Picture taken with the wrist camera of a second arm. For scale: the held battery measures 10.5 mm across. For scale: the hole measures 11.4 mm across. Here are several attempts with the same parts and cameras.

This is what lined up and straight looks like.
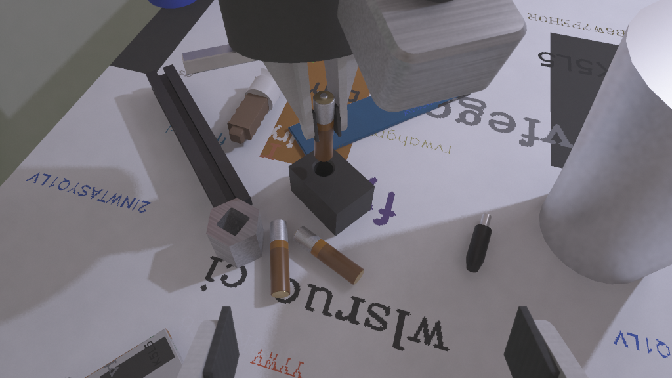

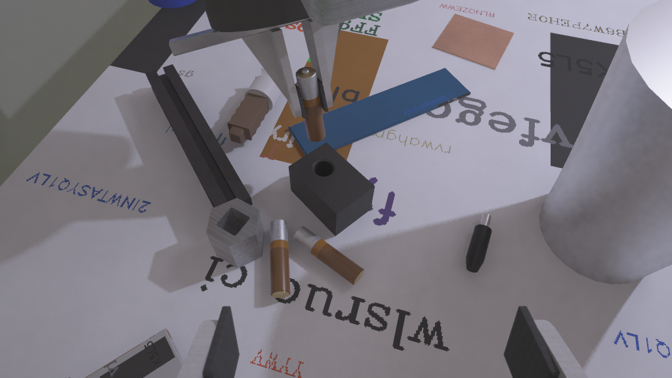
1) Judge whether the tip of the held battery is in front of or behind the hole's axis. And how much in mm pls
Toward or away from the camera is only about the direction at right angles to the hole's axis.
14 mm behind
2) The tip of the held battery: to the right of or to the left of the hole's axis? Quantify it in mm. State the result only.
4 mm left
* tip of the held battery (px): (316, 136)
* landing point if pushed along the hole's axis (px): (316, 149)
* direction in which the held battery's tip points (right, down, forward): [0.09, 0.65, 0.76]
